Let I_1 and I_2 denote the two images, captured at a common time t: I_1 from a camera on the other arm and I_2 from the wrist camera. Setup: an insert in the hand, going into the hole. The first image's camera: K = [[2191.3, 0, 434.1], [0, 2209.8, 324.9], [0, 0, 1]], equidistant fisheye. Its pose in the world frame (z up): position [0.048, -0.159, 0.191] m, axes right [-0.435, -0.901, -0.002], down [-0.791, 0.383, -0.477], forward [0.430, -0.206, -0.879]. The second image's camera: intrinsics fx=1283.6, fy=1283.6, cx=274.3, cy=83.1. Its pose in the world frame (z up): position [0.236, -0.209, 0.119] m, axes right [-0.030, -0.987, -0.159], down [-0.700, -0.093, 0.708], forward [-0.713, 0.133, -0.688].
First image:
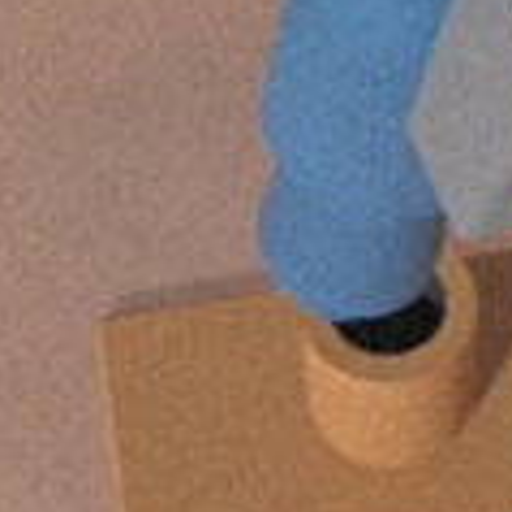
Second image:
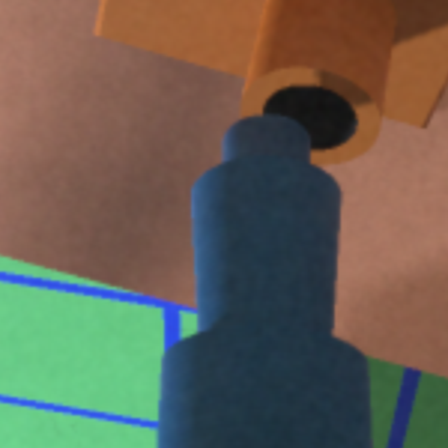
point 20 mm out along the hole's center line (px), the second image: [281, 265]
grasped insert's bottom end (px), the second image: [266, 138]
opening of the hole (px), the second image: [310, 118]

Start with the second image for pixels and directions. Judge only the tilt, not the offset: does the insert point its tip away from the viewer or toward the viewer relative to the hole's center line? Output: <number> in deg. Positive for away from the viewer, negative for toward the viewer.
-6

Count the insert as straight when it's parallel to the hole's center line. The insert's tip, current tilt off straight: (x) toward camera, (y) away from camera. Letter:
x
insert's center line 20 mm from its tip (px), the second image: [265, 308]
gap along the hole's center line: 5 mm
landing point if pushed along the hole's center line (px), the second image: [274, 103]

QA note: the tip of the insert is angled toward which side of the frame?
Left

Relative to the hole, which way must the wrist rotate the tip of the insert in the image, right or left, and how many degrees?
Right, 10 degrees
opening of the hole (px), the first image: [387, 303]
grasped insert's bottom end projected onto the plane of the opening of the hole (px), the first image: [338, 303]
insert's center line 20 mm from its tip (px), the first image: [374, 155]
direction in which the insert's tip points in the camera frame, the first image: [-0.19, 0.43, 0.88]
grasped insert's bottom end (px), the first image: [335, 273]

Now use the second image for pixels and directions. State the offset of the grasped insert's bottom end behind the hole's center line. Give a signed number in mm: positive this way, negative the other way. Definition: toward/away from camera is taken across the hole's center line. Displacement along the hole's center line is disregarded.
-1

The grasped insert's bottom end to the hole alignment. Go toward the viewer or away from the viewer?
away
